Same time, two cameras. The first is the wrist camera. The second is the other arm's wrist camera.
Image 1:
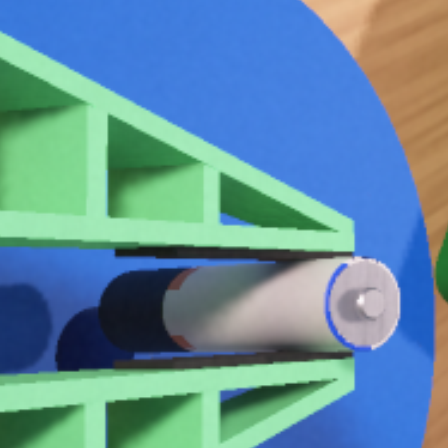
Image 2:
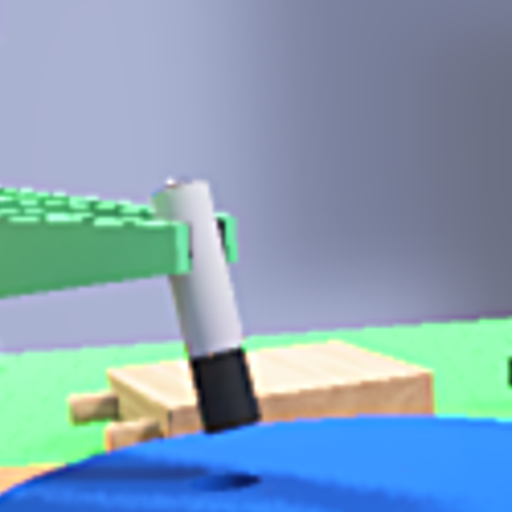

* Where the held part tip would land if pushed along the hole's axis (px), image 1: (88, 312)
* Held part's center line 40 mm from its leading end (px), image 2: (182, 209)
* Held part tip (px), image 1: (135, 311)
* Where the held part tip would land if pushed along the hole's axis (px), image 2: (236, 474)

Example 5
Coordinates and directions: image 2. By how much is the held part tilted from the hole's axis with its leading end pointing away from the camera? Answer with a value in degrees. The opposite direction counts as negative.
-7

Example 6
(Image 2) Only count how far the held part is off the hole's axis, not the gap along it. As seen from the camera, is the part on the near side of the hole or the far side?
far

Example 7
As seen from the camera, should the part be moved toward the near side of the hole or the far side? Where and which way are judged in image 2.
near
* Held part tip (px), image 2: (233, 428)
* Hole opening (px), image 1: (95, 354)

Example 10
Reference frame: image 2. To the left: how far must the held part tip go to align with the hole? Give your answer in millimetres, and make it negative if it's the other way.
2

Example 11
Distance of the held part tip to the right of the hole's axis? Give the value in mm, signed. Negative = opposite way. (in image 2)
2
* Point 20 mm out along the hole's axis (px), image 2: (219, 367)
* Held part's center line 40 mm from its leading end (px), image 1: (342, 304)

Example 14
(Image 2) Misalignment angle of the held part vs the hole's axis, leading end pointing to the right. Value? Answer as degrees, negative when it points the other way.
9

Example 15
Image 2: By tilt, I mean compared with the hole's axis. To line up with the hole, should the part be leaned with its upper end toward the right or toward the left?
Its upper end should be leaned toward the right.
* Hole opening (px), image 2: (226, 482)
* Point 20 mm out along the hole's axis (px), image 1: (215, 354)

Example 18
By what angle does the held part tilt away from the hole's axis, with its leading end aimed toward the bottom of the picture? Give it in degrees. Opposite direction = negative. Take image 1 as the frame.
0
